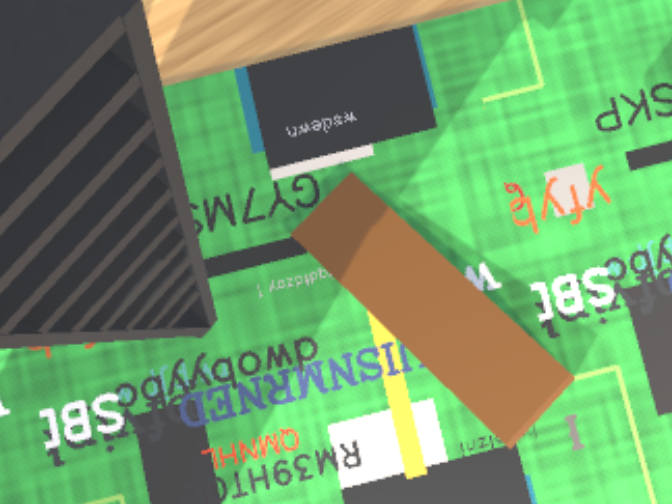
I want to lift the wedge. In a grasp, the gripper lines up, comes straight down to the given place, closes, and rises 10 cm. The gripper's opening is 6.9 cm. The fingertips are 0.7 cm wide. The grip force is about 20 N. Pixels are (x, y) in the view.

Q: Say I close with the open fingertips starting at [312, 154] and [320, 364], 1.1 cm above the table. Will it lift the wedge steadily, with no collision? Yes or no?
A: No
